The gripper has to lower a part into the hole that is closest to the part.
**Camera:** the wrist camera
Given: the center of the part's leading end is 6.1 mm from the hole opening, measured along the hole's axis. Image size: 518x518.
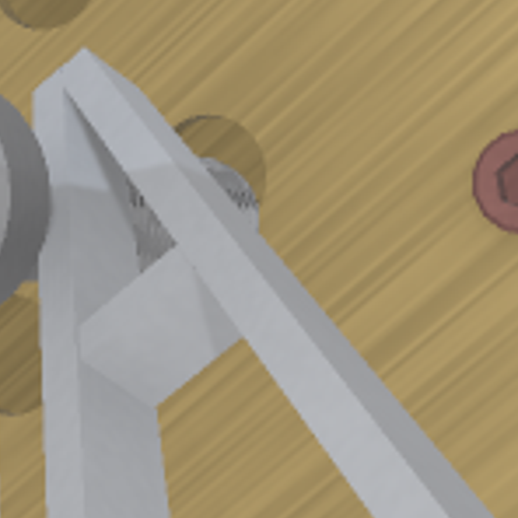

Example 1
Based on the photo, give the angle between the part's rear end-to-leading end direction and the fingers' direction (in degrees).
46°
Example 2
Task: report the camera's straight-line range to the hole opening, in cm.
16.3 cm
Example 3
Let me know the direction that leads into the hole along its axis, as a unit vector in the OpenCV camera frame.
[0.47, 0.02, 0.88]
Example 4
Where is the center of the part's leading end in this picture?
(202, 220)
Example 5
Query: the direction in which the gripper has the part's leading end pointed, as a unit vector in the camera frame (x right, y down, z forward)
[0.44, 0.02, 0.90]
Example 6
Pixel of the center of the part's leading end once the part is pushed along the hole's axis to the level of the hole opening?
(237, 222)
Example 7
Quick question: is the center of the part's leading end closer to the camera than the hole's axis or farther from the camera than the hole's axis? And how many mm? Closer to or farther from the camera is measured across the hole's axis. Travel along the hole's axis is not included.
closer, 2.3 mm
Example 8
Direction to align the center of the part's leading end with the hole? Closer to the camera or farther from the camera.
farther
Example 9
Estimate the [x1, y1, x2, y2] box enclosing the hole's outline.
[149, 114, 266, 240]
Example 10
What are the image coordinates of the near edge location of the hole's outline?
(266, 181)
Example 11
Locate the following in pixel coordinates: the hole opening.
(207, 177)
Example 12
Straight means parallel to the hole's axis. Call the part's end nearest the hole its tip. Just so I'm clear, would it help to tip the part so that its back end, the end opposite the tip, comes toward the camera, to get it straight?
No
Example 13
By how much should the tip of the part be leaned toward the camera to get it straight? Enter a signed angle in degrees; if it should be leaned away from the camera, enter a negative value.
2°
